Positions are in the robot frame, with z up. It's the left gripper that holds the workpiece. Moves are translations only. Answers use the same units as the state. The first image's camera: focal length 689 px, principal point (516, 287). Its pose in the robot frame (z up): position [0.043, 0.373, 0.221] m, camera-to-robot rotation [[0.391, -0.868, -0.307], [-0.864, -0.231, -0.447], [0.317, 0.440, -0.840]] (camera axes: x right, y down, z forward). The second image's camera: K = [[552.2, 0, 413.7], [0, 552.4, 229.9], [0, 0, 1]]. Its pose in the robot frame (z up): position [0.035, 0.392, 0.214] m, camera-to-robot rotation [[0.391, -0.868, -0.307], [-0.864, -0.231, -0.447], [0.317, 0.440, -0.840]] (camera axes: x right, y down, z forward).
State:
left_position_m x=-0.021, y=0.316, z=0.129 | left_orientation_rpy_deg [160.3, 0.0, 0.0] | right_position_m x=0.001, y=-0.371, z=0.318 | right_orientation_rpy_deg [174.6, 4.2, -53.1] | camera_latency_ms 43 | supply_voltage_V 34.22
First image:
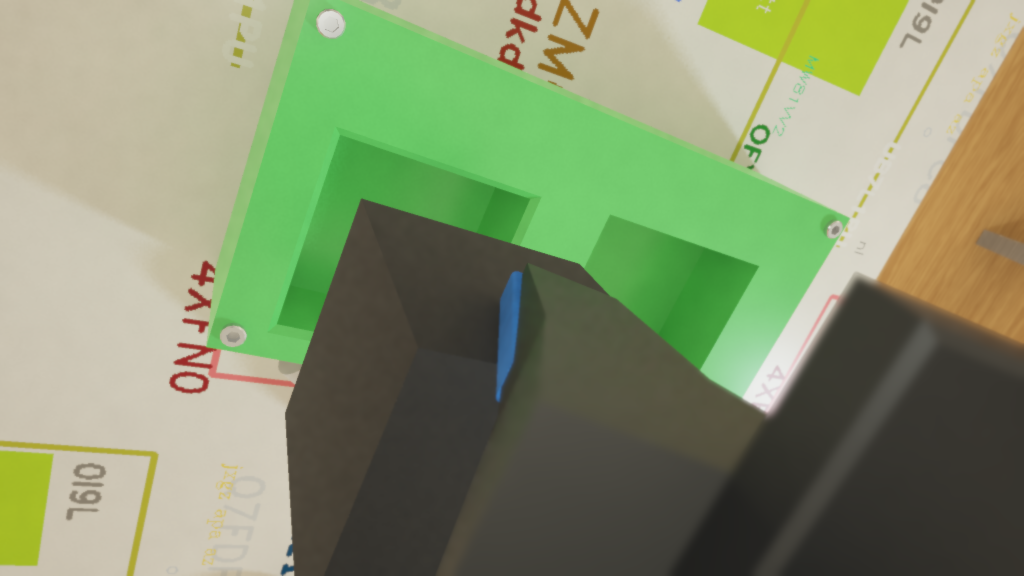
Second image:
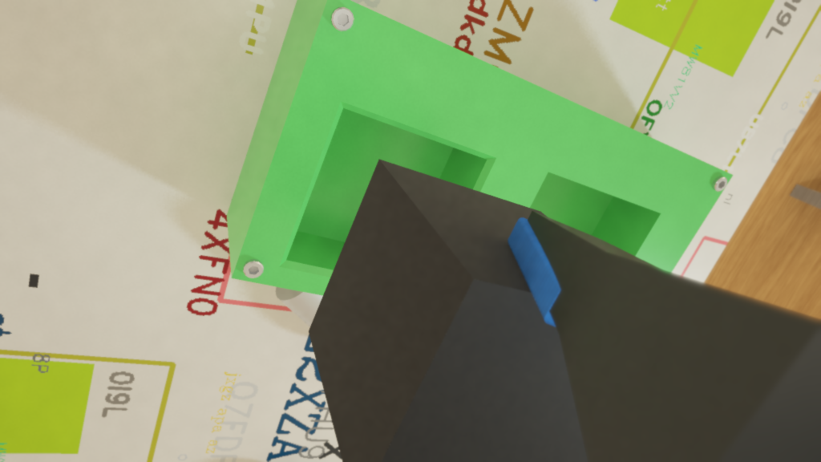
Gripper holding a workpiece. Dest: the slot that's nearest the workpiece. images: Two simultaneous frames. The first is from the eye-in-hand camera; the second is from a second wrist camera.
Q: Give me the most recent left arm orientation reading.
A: [160.3, 0.0, 0.0]
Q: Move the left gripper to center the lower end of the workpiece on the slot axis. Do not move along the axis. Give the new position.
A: x=-0.021, y=0.315, z=0.129
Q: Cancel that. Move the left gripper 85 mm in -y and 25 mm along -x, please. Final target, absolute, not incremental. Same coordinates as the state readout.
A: x=-0.046, y=0.231, z=0.129
